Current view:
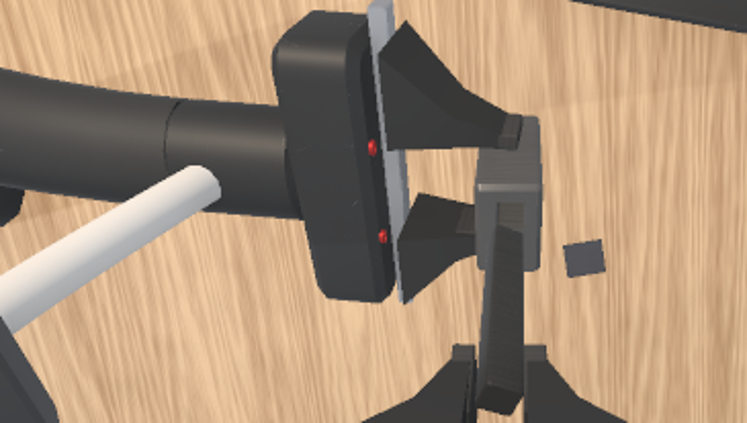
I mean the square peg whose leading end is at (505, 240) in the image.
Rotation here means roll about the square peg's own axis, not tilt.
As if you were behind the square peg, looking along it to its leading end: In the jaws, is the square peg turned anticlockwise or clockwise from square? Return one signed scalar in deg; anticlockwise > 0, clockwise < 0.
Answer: -22

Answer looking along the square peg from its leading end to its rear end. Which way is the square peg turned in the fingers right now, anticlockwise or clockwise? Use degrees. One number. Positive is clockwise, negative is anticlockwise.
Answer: -22
